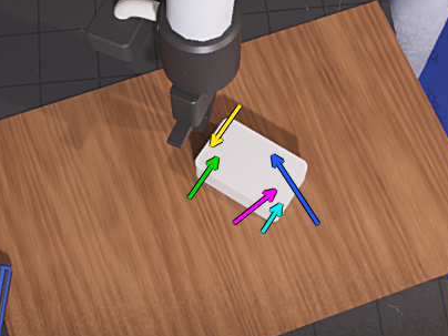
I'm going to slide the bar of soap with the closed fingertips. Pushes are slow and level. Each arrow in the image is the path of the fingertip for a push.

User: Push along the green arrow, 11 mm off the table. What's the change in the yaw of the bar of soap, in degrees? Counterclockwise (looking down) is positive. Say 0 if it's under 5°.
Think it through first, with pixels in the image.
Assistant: The push goes from (189, 197) to (216, 158).
In the image, it goes mostly up.
The center of mass is at (250, 169).
The push's line passes left of the center of mass.
Pushing up, left of the center of mass, turns it clockwise.
Answer: -30
